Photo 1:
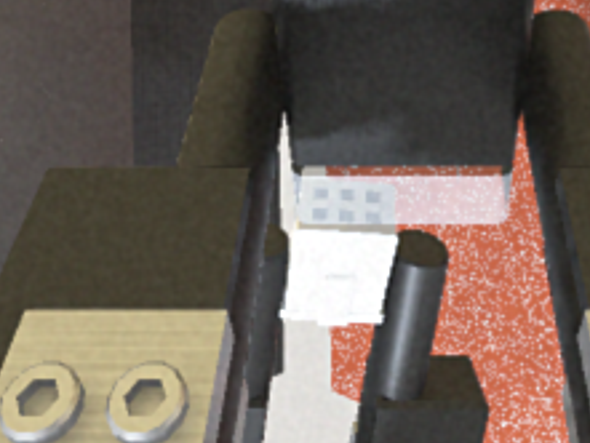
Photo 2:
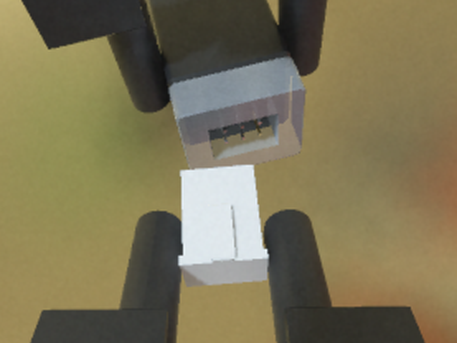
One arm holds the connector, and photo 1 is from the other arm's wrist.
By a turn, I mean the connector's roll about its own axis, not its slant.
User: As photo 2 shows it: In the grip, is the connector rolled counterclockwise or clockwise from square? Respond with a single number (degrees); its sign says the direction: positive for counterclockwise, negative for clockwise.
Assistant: +3

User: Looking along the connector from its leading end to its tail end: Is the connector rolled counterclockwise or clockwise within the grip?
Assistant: clockwise

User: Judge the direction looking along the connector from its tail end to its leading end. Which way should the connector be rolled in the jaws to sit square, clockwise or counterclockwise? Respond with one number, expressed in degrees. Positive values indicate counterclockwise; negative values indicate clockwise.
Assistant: -3
